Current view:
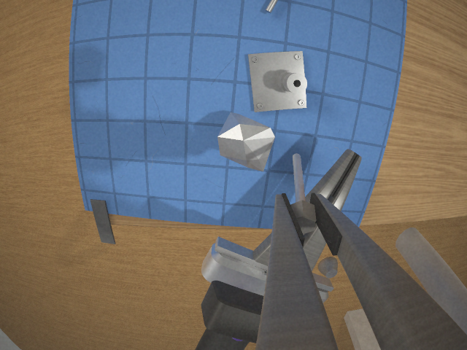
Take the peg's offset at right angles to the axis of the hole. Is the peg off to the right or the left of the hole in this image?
The left

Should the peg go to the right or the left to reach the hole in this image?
The right

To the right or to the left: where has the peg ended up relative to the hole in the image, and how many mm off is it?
To the left, 7 mm

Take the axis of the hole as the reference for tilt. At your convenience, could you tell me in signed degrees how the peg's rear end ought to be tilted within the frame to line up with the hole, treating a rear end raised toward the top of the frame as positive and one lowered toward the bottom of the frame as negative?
+17°

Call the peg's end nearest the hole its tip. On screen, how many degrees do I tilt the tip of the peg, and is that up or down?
17°, down

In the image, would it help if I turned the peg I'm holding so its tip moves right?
No

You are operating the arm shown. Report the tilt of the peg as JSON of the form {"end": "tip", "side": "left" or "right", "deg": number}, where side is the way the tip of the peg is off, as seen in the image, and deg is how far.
{"end": "tip", "side": "right", "deg": 8}

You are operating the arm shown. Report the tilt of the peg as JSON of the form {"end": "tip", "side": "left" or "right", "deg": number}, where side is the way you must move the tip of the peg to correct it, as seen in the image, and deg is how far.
{"end": "tip", "side": "left", "deg": 8}

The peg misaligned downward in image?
Yes
